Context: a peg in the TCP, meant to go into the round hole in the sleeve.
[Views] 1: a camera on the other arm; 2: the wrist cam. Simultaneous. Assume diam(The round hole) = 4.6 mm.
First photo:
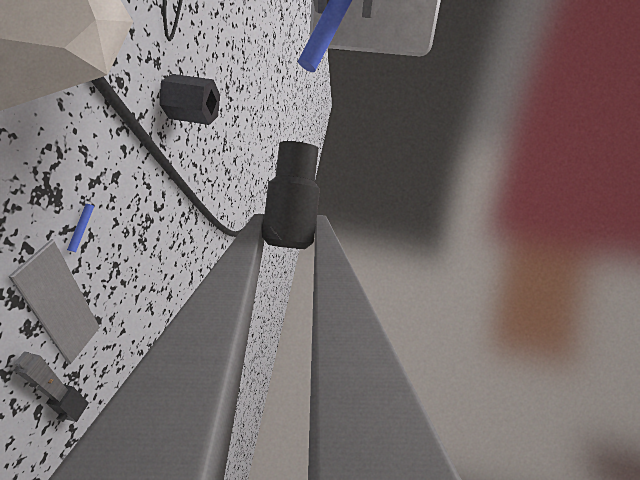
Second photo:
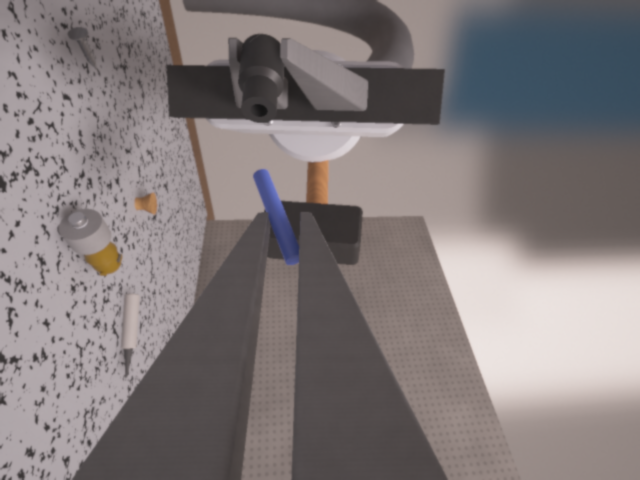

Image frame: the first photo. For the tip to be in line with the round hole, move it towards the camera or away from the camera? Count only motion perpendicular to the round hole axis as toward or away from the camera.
Away
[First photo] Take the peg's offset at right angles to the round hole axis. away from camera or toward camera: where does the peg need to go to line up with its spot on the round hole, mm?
away from camera, 6.6 mm
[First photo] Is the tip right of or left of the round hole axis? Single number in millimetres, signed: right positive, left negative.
-0.5
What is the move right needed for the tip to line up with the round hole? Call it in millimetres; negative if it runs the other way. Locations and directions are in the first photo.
0.5
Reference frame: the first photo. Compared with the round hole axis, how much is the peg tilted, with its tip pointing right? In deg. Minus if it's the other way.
-21
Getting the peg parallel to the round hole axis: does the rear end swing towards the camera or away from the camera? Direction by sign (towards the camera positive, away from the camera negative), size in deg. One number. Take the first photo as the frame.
1
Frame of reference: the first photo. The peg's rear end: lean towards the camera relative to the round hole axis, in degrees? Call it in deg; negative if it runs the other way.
-1
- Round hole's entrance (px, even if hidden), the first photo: [299, 146]
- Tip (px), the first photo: [306, 66]
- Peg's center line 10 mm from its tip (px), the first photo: [327, 25]
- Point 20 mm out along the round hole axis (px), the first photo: [309, 60]
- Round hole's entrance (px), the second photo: [259, 110]
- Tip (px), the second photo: [260, 174]
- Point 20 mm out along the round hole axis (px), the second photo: [254, 172]
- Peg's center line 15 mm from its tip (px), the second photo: [278, 219]
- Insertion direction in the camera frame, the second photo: [-0.02, -0.90, 0.44]
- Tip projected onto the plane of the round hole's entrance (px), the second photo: [263, 128]
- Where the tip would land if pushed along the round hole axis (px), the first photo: [297, 139]
